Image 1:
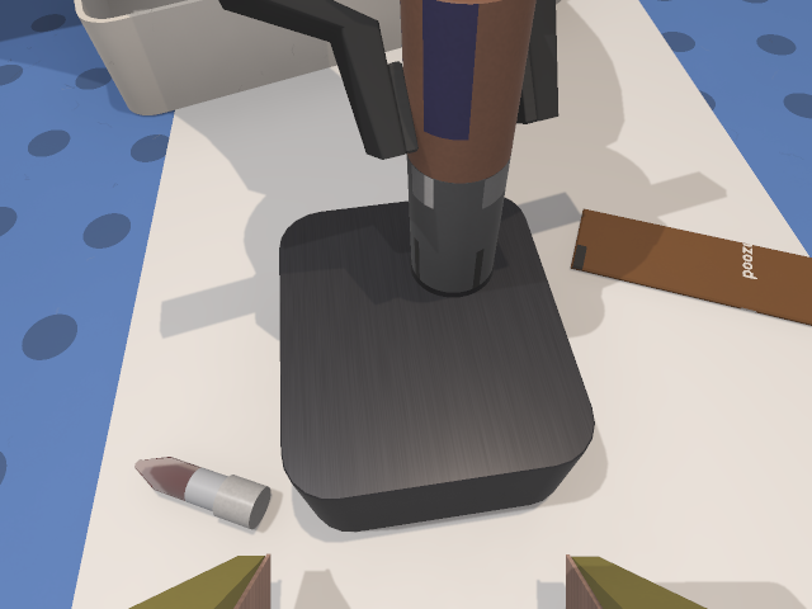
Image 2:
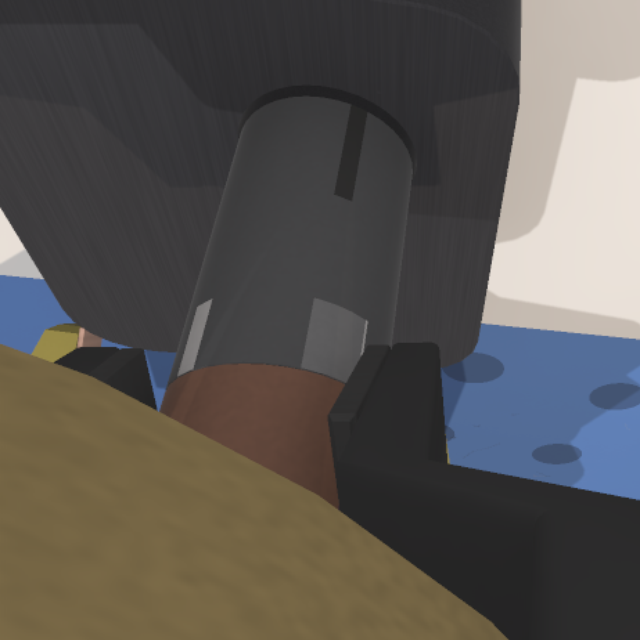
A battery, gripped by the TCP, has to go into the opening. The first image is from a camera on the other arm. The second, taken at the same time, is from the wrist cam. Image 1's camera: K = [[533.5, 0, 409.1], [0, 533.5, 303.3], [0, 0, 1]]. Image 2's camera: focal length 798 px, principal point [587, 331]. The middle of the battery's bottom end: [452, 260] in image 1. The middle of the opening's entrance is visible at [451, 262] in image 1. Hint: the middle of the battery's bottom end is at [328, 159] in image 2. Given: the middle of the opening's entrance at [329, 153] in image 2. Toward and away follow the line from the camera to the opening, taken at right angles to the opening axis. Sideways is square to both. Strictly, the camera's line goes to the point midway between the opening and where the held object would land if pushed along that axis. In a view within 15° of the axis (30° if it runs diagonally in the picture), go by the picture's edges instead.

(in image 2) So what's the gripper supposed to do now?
It's lined up and straight, so push it straight in.
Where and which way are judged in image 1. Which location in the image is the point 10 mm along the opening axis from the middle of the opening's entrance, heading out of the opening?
[453, 237]
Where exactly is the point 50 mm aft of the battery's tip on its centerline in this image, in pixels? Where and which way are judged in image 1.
[462, 85]
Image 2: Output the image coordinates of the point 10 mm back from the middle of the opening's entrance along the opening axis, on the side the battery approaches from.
[317, 212]
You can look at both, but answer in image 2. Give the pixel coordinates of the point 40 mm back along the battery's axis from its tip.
[270, 447]
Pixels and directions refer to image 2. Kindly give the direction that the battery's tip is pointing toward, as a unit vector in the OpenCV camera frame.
[-0.03, -0.84, 0.54]
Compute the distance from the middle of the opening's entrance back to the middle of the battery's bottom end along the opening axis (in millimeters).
1.0 mm
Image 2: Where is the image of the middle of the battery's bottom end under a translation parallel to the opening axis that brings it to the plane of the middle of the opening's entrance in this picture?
[329, 153]
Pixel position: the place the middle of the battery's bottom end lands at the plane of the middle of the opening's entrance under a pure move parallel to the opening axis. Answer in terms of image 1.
[452, 262]
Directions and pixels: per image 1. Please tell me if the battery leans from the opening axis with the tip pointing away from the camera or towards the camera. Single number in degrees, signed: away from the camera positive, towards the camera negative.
0
